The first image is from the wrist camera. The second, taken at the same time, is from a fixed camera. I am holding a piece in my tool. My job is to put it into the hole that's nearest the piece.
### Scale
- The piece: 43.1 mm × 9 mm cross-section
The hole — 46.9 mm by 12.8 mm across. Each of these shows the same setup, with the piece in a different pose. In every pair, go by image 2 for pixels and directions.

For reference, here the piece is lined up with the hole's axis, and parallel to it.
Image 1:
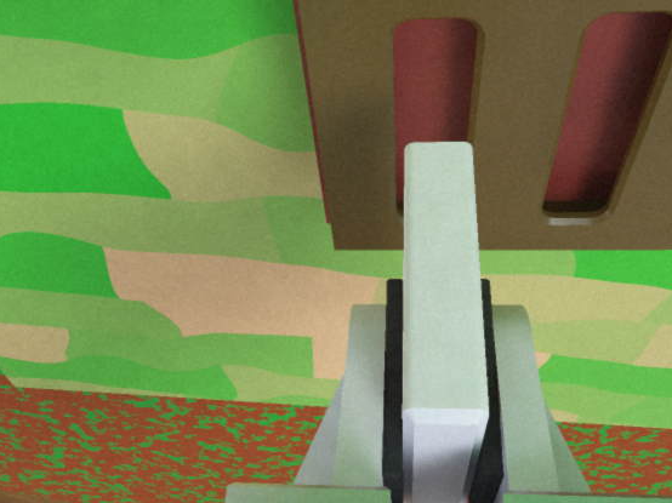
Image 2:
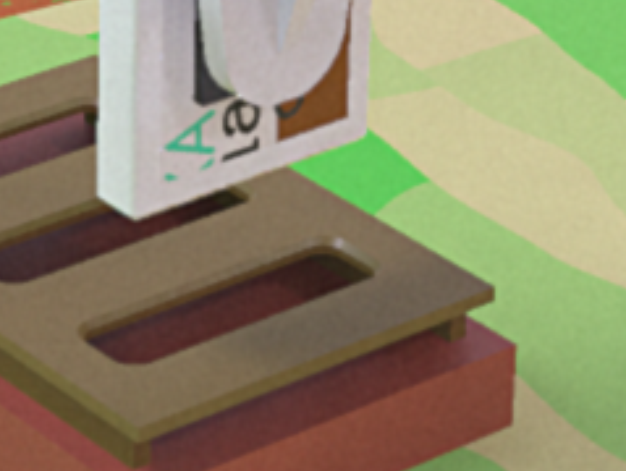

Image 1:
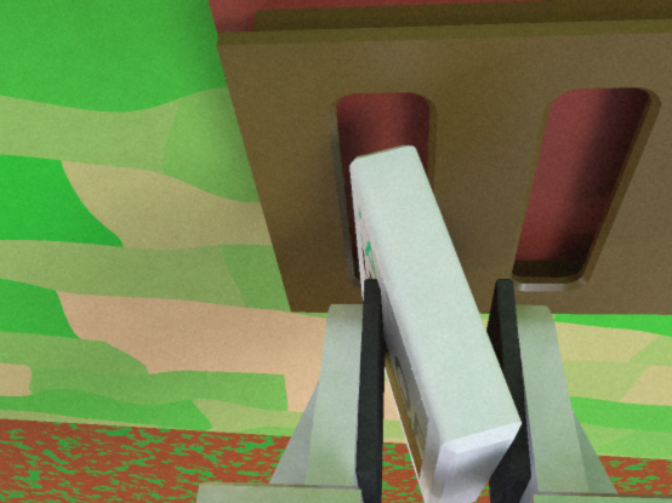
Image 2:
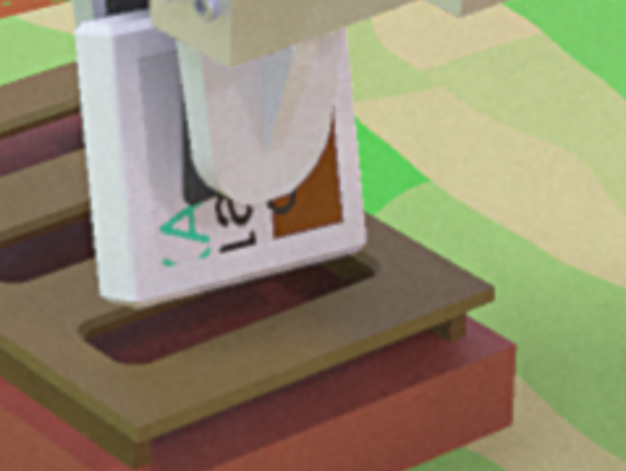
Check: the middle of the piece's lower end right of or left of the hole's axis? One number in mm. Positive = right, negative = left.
1

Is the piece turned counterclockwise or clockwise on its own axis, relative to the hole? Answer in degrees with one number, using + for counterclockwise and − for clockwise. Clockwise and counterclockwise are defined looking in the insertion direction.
0

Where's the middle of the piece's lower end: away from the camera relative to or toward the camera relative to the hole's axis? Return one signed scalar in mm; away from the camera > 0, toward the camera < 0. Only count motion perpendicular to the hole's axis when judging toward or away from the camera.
0

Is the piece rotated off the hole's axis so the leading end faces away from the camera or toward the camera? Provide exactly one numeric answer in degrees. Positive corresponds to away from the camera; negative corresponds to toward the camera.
-17

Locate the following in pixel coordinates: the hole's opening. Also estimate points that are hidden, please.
(231, 298)

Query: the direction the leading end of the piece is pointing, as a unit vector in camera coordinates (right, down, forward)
[0.10, 0.99, 0.10]
